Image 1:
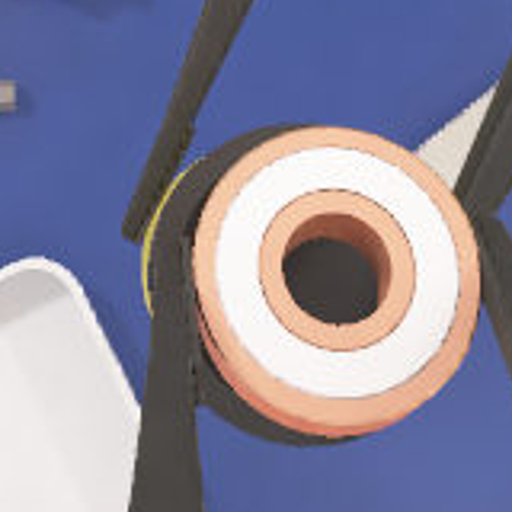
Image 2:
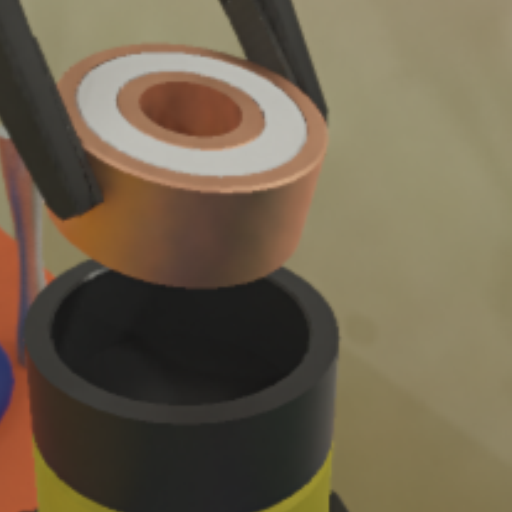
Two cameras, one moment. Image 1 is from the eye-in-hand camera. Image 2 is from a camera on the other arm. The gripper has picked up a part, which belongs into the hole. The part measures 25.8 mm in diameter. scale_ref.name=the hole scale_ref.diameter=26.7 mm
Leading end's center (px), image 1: [327, 289]
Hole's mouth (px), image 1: [303, 279]
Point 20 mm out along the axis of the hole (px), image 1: [332, 288]
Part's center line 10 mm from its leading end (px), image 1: [335, 269]
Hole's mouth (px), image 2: [178, 322]
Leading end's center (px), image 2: [171, 201]
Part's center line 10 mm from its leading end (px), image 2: [188, 117]
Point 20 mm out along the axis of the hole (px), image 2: [176, 150]
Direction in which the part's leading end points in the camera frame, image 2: [-0.09, 0.83, 0.55]
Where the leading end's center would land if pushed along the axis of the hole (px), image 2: [173, 321]
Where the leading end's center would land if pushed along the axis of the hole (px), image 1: [307, 283]
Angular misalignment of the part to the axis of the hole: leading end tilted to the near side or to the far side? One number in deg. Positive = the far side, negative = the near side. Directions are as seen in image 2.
8
